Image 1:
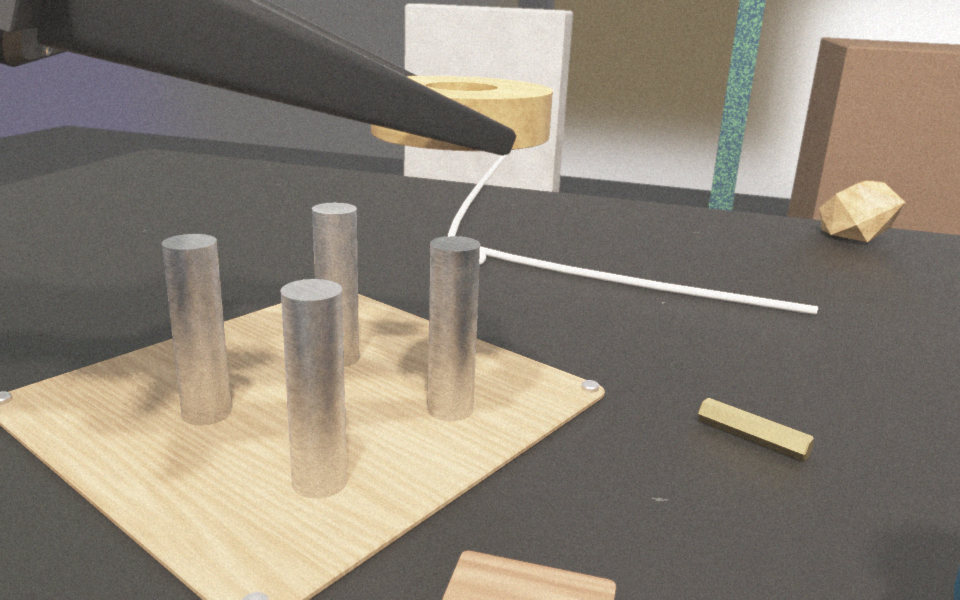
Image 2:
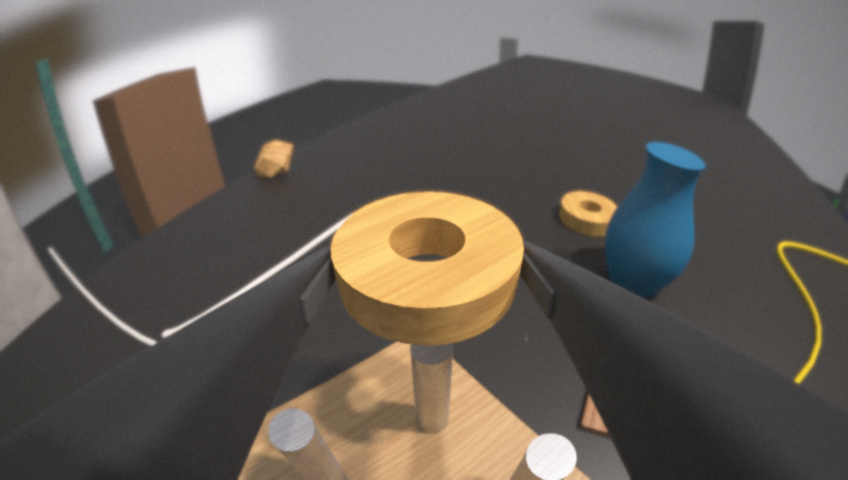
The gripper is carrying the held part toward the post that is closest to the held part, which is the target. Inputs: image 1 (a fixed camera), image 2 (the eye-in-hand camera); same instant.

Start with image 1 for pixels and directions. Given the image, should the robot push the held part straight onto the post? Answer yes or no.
Yes. It's lined up and straight, so slide it straight on.
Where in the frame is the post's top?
x=455, y=243
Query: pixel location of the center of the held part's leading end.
x=460, y=133
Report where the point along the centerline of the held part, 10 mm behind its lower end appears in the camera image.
x=461, y=100
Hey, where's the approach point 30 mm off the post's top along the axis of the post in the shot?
x=458, y=150
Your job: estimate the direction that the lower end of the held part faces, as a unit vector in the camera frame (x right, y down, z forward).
[-0.04, 0.93, 0.37]
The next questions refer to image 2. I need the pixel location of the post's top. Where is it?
x=431, y=347
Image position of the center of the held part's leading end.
x=427, y=275
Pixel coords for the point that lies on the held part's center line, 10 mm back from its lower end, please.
x=427, y=249
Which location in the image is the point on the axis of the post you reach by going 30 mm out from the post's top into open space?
x=430, y=289
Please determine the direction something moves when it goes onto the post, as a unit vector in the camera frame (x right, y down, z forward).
[0.02, 0.81, 0.58]
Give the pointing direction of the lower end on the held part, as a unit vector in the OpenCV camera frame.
[0.02, 0.81, 0.58]
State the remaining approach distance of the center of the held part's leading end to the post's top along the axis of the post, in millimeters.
35.0 mm
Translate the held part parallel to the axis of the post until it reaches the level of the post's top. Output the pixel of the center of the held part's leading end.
x=429, y=345
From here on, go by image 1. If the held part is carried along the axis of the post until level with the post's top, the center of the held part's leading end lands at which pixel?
x=457, y=242
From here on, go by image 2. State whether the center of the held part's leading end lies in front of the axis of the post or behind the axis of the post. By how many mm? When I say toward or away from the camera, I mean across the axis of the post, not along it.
0.8 mm behind
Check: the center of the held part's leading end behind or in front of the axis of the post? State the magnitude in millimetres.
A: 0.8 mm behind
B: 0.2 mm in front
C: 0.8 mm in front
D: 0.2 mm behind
A
